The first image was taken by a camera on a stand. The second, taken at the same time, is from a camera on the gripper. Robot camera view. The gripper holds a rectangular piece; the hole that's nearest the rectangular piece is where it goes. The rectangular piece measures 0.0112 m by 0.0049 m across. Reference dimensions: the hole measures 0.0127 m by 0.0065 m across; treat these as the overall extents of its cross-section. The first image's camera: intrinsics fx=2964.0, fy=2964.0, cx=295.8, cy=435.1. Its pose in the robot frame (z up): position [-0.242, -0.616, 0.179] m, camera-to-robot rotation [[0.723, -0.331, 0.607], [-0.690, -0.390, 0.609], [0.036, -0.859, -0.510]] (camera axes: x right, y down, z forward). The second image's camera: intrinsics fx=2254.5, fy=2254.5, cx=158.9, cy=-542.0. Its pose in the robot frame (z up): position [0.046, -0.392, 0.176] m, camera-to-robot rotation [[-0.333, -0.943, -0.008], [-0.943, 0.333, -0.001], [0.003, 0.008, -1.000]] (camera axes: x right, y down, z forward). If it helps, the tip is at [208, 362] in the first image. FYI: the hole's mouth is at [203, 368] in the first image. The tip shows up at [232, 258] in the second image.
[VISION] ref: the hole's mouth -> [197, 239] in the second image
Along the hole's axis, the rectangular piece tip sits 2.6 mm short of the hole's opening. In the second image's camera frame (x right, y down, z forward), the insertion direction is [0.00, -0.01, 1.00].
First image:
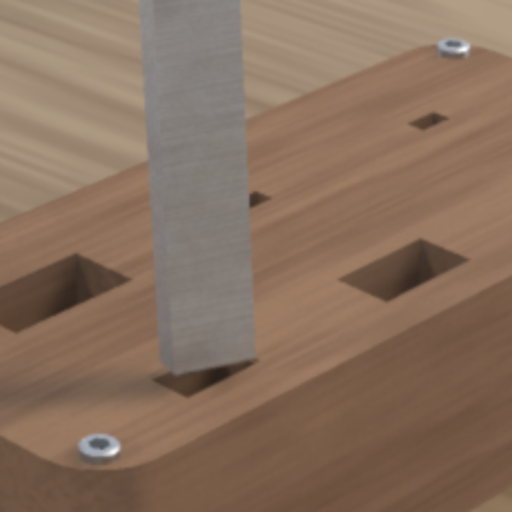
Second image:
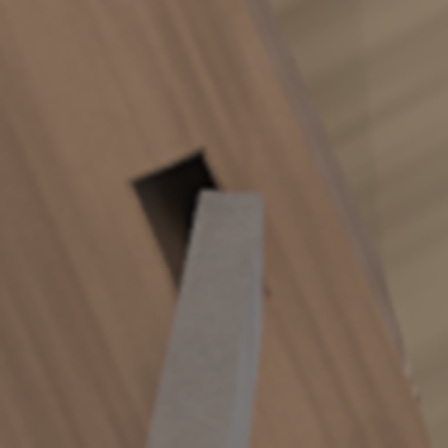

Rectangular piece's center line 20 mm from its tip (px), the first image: [200, 215]
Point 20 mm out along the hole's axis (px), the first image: [206, 229]
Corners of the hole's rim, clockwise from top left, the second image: [130, 184], [202, 153], [264, 294], [192, 326]
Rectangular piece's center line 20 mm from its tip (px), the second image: [214, 366]
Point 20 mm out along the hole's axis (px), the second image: [202, 336]
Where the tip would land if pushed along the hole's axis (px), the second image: [231, 247]
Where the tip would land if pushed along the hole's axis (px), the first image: [207, 379]
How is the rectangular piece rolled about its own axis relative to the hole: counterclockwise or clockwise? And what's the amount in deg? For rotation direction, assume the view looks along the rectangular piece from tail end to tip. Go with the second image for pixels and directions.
24 degrees clockwise
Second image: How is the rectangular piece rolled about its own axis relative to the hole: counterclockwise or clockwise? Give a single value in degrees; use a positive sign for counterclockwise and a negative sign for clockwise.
-24
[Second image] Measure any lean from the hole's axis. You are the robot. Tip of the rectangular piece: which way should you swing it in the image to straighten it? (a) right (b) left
b
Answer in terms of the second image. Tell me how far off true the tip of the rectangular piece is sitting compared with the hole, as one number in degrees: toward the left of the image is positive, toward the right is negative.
-6°
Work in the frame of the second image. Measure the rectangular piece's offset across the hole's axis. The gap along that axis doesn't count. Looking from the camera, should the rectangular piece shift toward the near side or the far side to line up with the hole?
Near side
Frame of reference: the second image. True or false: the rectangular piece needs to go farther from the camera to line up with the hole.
False
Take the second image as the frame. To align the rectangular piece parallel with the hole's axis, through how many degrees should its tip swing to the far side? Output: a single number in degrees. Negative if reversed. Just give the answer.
1
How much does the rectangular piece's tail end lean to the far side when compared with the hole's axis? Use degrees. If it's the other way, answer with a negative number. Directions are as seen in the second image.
1
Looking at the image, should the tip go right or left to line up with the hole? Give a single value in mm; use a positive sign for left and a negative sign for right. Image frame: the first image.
0.5
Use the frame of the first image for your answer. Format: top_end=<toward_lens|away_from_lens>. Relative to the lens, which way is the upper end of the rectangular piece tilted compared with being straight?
top_end=away_from_lens
